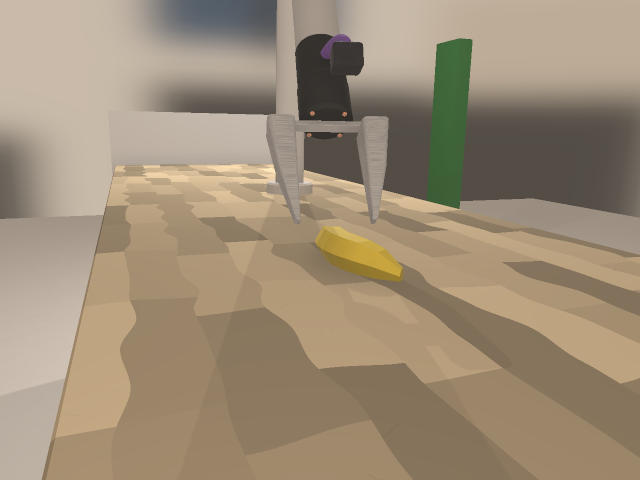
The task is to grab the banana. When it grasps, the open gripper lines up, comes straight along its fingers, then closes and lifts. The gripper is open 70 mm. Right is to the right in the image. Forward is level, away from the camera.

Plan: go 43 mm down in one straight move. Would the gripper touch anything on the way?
Yes
